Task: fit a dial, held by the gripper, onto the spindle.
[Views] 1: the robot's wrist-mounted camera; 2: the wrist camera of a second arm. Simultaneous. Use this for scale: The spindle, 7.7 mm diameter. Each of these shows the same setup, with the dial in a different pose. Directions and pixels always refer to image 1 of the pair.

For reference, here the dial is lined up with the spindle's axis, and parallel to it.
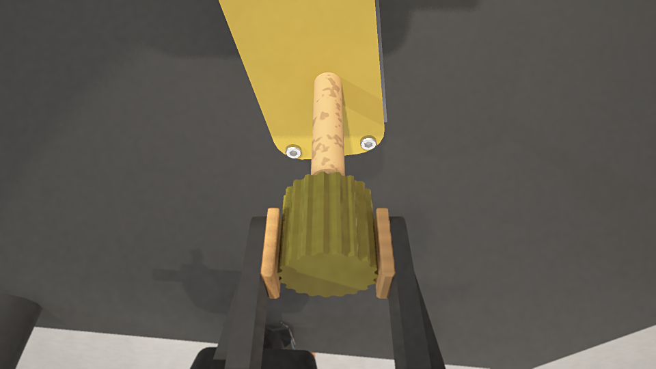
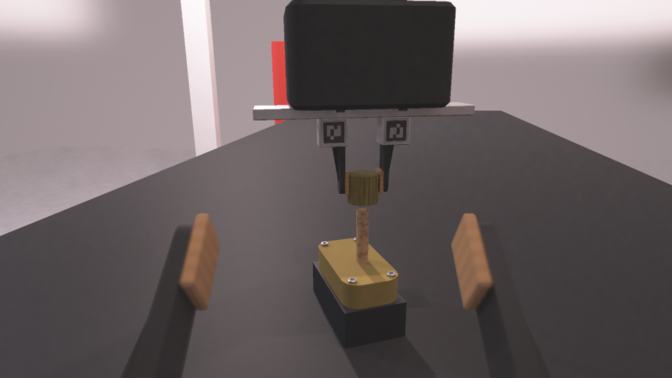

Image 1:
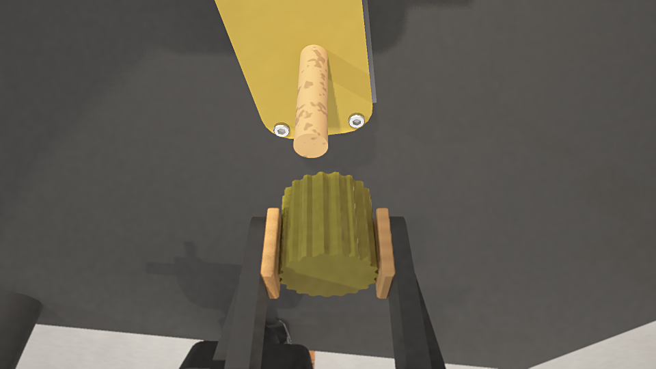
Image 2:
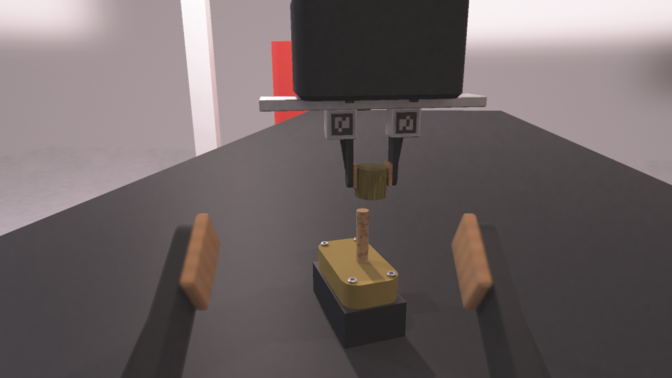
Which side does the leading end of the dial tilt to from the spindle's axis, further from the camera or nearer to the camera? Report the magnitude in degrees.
Nearer, 1 deg
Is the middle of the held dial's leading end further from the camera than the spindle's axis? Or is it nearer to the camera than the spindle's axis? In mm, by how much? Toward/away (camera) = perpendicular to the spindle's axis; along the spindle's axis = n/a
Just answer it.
Further, 5.3 mm
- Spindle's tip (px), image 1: [310, 146]

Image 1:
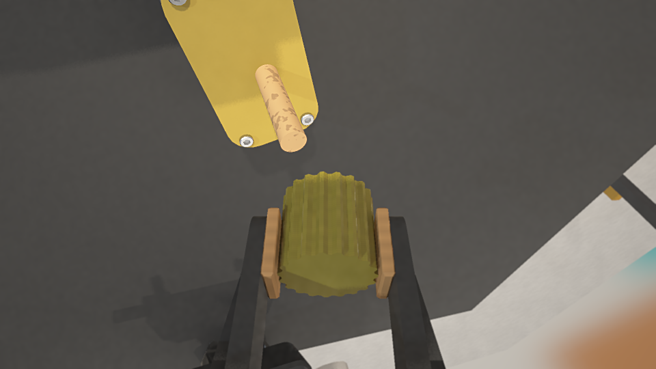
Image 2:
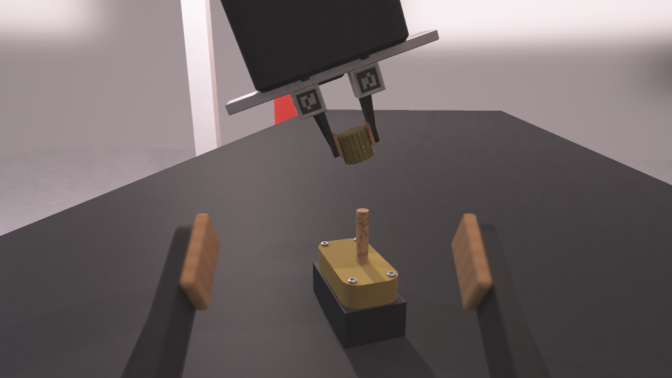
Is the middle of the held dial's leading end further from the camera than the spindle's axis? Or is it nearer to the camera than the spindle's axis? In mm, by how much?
Nearer, 10.4 mm
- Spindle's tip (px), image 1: [293, 141]
